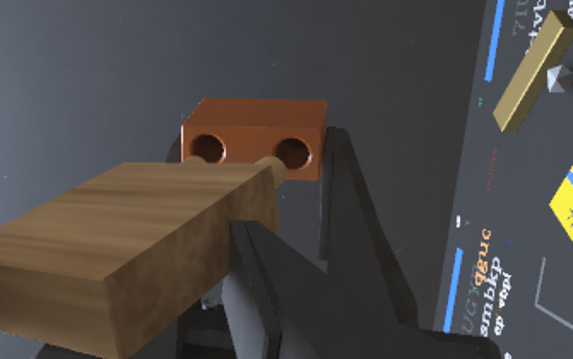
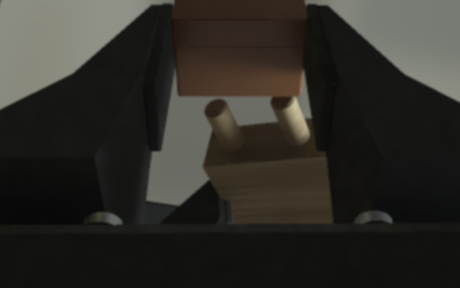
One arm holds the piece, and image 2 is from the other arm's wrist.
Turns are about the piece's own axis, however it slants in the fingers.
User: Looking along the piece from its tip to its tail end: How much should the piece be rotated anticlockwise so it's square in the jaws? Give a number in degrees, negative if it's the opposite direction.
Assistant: 14
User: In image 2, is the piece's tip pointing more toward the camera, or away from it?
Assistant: Toward
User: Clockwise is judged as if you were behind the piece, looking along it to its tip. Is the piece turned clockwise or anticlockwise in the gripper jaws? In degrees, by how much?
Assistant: 14 degrees anticlockwise
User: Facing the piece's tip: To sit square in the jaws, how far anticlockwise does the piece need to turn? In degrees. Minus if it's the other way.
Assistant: 14
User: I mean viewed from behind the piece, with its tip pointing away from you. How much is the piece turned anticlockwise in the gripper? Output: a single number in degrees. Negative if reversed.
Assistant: 14
